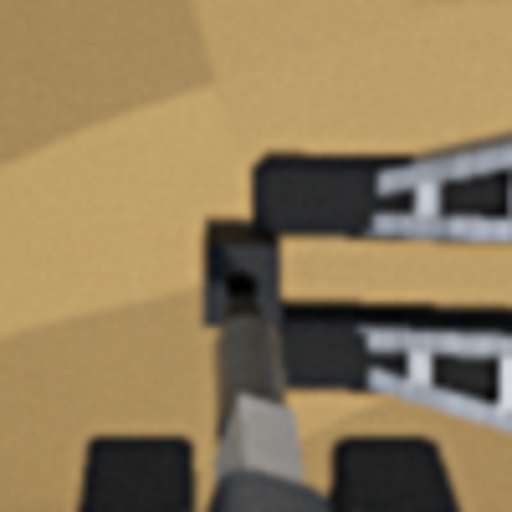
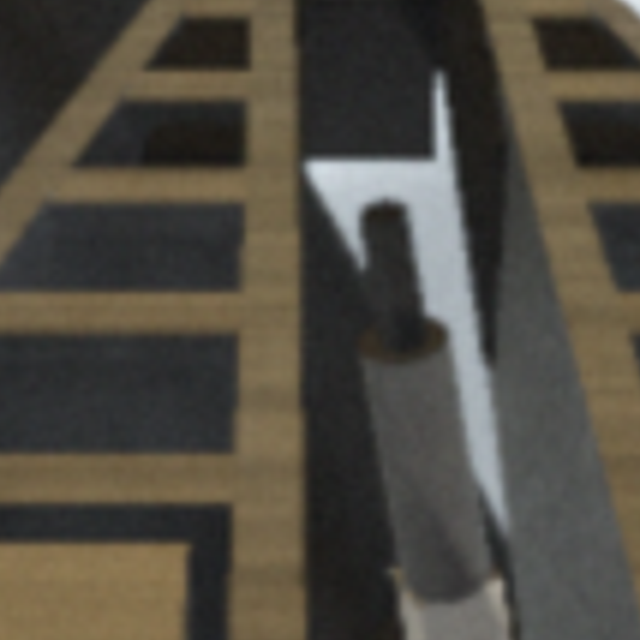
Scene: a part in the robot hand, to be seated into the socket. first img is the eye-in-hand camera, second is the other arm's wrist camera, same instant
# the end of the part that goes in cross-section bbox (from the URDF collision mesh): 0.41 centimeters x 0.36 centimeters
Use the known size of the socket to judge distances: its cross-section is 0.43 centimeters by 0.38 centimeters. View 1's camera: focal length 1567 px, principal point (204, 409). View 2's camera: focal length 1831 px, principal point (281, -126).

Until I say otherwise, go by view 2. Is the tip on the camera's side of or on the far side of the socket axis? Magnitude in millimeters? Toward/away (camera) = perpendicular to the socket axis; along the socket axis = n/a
0.0 mm
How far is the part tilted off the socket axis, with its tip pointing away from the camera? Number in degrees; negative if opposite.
0.7
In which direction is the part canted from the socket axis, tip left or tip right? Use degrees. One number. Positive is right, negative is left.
-10.0
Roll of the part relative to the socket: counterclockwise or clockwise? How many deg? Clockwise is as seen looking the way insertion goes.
Unclear from this view: somewhere between 40.0° clockwise and 7.0° clockwise. I'd look again from closer, or from another side.
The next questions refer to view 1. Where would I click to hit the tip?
(242, 309)
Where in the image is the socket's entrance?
(241, 287)
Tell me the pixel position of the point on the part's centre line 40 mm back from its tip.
(257, 472)
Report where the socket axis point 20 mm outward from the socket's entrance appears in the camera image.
(243, 321)
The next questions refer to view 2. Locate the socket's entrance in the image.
(365, 132)
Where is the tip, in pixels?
(382, 210)
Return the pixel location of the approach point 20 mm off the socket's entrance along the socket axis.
(362, 366)
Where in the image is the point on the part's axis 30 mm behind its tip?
(441, 544)
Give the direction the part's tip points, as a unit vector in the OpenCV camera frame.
[-0.17, -0.94, -0.29]
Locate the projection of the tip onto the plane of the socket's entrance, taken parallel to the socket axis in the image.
(383, 132)
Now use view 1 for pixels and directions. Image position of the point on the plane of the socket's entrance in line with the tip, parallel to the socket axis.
(242, 299)
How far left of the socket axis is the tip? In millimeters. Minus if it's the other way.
-0.1
